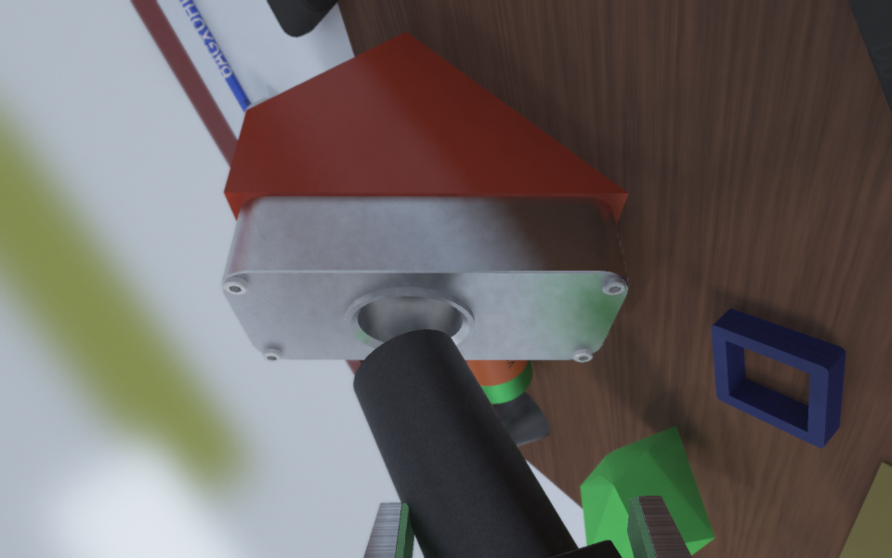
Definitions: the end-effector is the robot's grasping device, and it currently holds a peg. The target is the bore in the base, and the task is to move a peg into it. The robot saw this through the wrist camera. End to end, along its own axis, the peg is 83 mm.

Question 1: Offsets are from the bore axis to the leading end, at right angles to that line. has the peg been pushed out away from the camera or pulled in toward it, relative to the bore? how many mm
pulled in toward the camera, 4.9 mm

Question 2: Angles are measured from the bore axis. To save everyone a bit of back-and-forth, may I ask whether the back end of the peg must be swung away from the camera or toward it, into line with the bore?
Away

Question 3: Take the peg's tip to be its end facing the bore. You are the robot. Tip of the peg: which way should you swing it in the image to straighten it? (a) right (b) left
a

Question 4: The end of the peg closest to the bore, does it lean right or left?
It leans left.

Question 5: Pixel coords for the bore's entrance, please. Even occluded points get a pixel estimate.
[410, 328]

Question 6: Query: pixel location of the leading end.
[405, 369]

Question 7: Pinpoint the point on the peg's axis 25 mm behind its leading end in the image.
[444, 443]

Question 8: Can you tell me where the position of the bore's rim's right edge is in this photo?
[462, 329]

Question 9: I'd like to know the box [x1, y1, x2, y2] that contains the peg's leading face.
[353, 329, 455, 405]

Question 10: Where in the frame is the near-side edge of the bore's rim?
[411, 300]

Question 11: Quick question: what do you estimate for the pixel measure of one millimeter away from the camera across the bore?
1.6

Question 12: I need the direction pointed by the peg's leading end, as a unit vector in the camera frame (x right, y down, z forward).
[-0.42, -0.64, 0.64]

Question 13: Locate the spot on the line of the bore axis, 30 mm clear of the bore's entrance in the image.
[406, 426]

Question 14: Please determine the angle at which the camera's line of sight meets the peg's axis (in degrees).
56°

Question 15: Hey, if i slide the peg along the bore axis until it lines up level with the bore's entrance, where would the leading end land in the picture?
[407, 319]

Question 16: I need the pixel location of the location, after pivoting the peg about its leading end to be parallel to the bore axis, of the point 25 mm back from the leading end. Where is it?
[402, 460]

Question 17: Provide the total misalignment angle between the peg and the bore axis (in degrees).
27°
